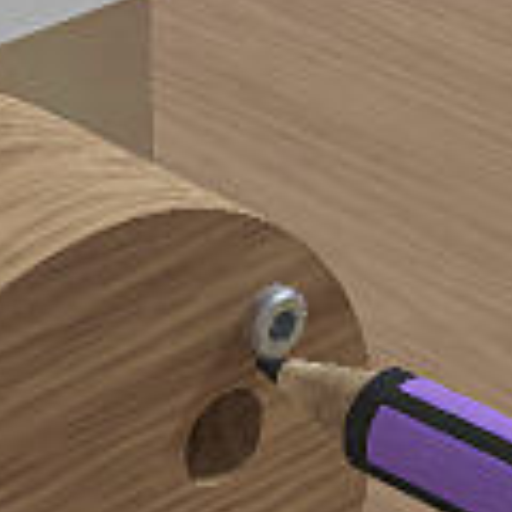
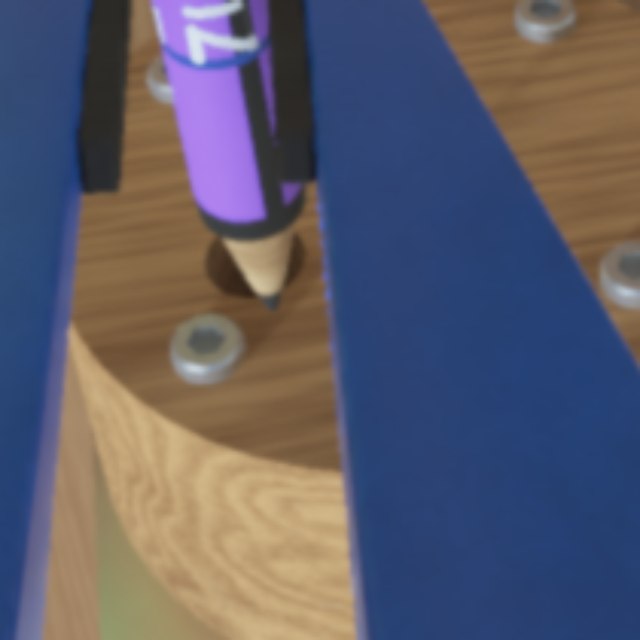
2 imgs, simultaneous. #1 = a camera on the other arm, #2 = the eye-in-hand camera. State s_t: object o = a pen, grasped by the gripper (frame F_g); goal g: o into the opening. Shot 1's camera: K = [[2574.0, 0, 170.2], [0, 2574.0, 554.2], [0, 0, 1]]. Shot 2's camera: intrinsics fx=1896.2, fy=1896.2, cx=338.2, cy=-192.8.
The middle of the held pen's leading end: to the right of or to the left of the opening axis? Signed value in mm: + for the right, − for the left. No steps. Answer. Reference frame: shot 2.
+0.9
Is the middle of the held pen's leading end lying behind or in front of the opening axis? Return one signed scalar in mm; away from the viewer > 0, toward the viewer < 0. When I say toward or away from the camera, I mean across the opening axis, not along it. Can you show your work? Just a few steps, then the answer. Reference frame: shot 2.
Shot 2: leading end at (273, 307), opening at (255, 257)
Shot 1: leading end at (259, 360), opening at (224, 438)
Let g be the gap along the axis, d the offset away from shot 2's camera, and s the offset to the right in shot 2
s ≈ 0.9 mm
In shot 2 it looks -4.7 mm out along the axis: 0.67 g + 0.74 d = -4.7
In shot 1 it looks -7.6 mm across the axis (down is positive): 0.71 d + 0.7 s = -7.6
Solving: g = 5.8 mm, d = -11.6 mm
So: -11.6
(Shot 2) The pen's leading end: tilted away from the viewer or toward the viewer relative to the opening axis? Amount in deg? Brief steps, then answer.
Leading end at (273, 307)
30 mm back along its center line: (229, 78)
If it were straight, that would be at (233, 68)
The difference has a component of 8.8 px toward the viewer
At about 8.19 px/mm, that's 8.8 / 8.19 = 1.1 mm
Its tail end leans asin(1.1 / 30) = 2° that way, so its leading end points away from the viewer
So: Away, 2°
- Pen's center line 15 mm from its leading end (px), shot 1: (380, 419)
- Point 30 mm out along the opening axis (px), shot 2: (216, 31)
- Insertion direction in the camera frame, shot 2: [0.09, 0.81, 0.57]
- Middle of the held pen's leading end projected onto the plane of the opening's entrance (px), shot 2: (280, 348)
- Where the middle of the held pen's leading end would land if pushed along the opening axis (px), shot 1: (214, 337)
